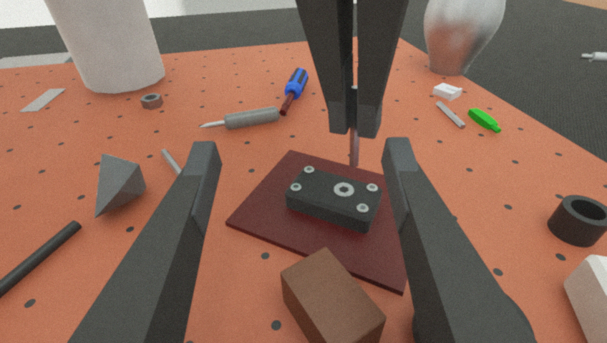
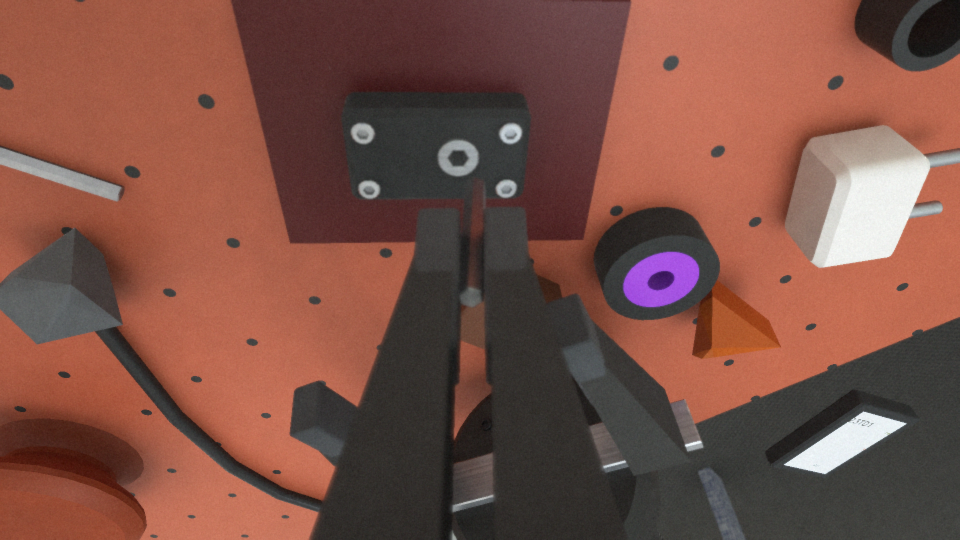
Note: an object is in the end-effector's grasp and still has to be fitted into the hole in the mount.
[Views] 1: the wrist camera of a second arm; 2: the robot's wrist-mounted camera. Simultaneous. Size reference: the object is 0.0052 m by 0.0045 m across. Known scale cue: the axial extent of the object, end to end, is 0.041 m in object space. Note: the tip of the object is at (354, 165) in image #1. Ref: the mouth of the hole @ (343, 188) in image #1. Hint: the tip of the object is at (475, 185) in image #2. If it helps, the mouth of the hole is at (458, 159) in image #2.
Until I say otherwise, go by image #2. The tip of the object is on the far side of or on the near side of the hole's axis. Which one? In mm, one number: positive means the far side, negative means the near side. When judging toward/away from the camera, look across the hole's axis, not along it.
-1.9
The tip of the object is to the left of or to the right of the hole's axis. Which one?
right
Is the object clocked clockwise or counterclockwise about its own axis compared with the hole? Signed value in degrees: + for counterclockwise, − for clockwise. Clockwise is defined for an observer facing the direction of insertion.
-18
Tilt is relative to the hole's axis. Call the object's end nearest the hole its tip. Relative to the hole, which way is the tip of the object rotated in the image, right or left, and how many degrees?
Right, 4 degrees
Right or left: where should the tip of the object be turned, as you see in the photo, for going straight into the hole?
left
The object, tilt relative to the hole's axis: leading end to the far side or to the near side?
far side
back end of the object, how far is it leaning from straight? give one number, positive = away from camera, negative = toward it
-3°
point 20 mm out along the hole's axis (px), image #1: (346, 159)
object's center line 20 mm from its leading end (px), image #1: (355, 130)
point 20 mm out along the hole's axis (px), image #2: (461, 202)
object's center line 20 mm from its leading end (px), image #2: (473, 233)
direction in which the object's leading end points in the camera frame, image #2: [0.02, -0.63, 0.78]
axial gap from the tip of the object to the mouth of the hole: 16.0 mm
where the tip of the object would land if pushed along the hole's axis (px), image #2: (472, 152)
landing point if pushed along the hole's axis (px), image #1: (351, 188)
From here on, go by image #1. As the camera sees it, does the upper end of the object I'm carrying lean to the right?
No
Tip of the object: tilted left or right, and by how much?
Right by 4°
